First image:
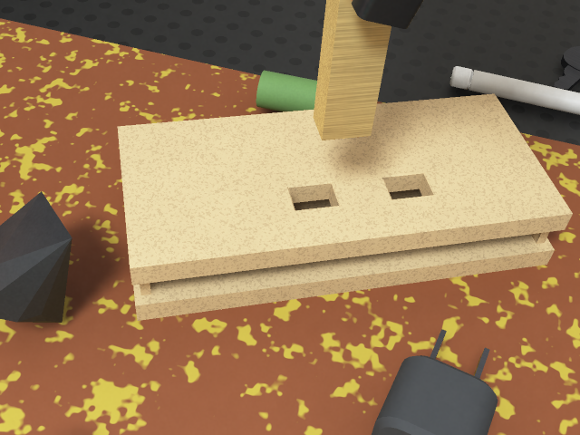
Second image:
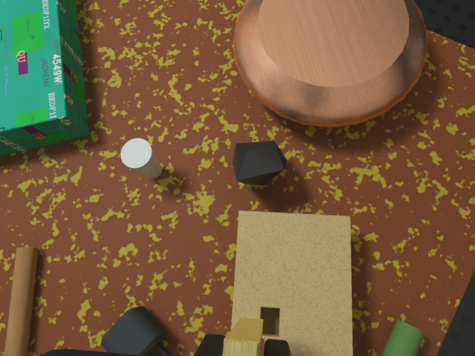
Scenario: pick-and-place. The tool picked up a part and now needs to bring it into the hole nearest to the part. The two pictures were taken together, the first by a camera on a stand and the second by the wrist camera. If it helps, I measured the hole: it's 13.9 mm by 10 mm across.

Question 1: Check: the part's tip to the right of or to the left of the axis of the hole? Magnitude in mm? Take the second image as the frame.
Left, 8.3 mm
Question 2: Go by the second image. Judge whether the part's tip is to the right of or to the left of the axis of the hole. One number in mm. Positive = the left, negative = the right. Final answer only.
+8.3
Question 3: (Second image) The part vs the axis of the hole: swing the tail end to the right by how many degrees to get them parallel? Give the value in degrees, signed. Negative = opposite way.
0
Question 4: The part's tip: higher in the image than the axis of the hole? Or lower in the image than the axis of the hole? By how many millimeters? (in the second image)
Lower, 2.2 mm
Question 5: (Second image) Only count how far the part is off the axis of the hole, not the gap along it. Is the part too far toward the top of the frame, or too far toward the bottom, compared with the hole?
Too far toward the bottom
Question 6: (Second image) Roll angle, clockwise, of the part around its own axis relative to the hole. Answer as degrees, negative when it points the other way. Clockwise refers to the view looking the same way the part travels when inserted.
0
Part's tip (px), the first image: (341, 128)
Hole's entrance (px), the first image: (313, 195)
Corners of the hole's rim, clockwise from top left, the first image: (288, 186), (331, 182), (339, 204), (295, 209)
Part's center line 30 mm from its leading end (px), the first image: (355, 33)
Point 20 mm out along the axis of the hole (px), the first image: (319, 147)
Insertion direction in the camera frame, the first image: [-0.06, 0.69, 0.72]
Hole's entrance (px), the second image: (270, 321)
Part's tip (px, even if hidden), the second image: (251, 335)
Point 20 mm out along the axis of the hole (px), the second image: (270, 326)
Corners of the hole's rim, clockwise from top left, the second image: (261, 307), (280, 308), (279, 337), (259, 335)
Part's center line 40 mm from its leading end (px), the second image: (245, 351)
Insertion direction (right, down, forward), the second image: [0.08, 0.28, 0.96]
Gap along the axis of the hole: 33.8 mm
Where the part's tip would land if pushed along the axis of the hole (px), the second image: (254, 326)
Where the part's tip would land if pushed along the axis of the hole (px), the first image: (328, 213)
